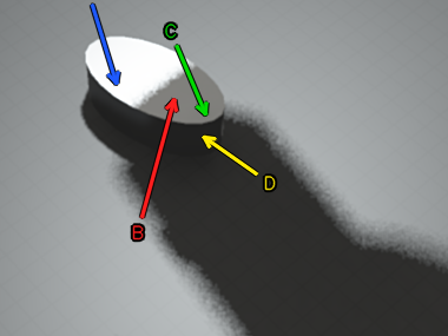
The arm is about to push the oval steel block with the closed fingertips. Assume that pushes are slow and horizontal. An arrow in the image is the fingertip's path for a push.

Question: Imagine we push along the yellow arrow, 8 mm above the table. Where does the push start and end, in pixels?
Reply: From (256, 173) to (204, 137)

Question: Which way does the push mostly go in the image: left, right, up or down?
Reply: left

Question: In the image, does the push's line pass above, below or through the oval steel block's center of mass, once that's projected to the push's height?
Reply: Through it

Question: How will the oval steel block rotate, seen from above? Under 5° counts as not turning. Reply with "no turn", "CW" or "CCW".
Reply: no turn
